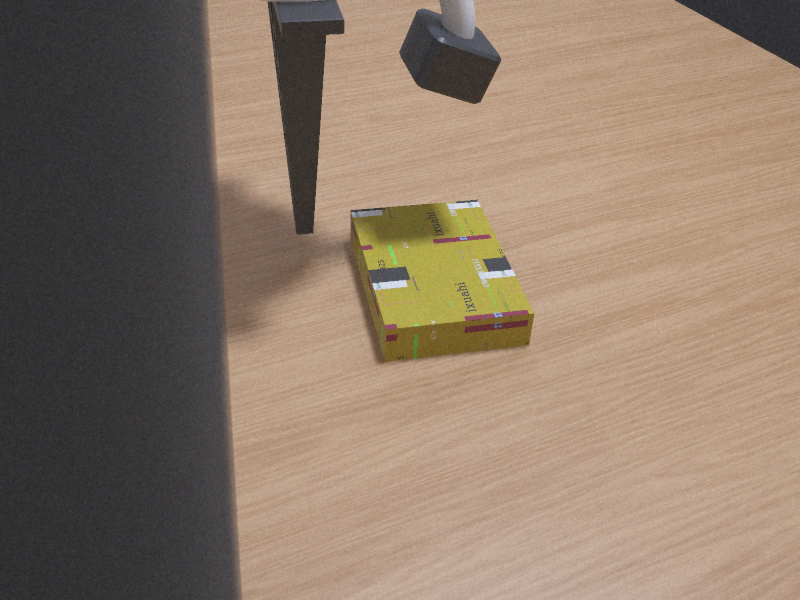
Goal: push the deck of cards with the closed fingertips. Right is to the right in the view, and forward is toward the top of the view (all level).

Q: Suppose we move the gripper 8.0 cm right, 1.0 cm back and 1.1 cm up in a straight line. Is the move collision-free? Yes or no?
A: No
